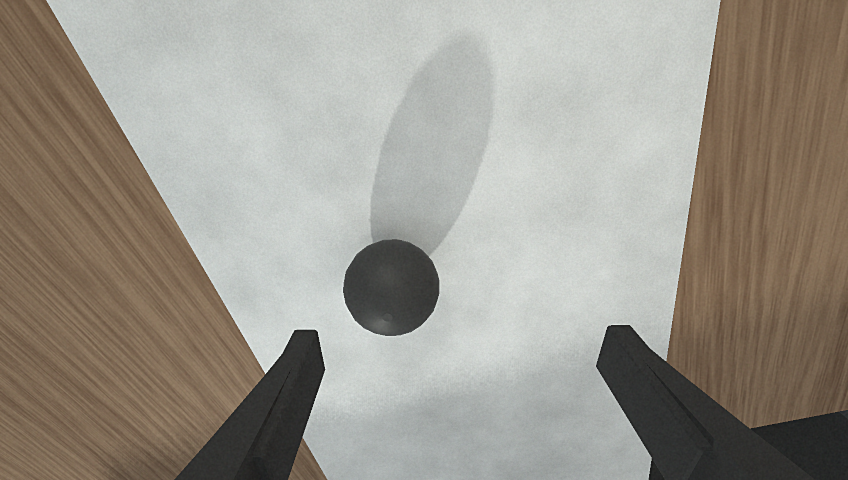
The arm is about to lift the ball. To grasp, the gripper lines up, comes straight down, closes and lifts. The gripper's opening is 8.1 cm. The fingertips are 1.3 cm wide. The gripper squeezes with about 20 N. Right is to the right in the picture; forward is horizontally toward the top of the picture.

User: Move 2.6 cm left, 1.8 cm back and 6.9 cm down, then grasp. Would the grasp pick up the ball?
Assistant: Yes.

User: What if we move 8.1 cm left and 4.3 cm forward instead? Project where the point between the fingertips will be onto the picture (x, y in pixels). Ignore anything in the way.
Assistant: (124, 208)

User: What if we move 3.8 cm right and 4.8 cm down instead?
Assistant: (539, 265)

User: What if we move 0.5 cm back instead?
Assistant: (460, 360)

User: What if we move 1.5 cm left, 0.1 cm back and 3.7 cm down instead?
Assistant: (412, 282)
